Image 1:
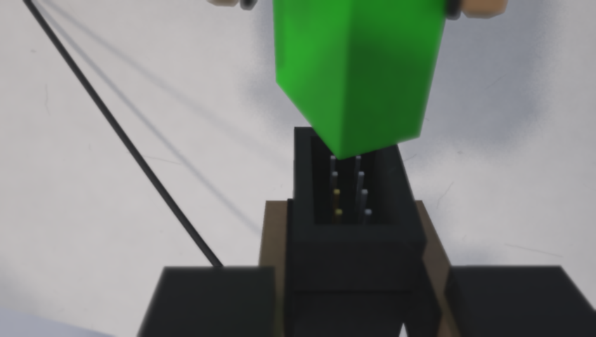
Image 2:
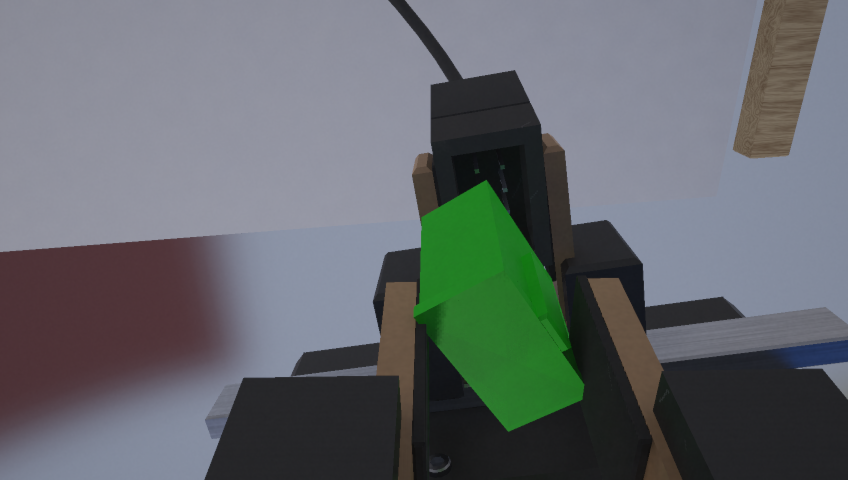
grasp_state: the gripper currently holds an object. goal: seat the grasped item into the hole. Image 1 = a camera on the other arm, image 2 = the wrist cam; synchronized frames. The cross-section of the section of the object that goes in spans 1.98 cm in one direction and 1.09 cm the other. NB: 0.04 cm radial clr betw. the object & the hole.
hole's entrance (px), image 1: (350, 174)
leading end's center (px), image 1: (340, 108)
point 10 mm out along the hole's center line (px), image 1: (355, 119)
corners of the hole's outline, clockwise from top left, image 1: (310, 136), (378, 135), (401, 224), (314, 225)
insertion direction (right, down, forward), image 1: [0.00, 0.77, 0.64]
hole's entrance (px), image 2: (495, 207)
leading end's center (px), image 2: (488, 247)
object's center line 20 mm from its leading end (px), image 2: (502, 332)
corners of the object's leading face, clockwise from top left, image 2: (421, 216), (486, 179), (551, 277), (489, 308)
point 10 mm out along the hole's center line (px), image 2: (501, 237)
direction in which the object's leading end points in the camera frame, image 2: [0.01, -0.50, 0.86]
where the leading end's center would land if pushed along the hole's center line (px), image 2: (482, 210)
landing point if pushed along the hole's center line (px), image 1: (335, 176)

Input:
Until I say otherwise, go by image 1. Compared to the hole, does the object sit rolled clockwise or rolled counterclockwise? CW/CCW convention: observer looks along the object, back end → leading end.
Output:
counterclockwise

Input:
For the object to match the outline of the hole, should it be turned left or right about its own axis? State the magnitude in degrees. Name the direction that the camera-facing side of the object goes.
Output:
left, 23°

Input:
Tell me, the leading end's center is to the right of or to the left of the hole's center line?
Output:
left

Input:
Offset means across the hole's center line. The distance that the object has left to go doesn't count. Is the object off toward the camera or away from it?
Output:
toward

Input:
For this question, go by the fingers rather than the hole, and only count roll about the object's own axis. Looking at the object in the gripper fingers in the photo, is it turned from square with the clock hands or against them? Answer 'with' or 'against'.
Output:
against
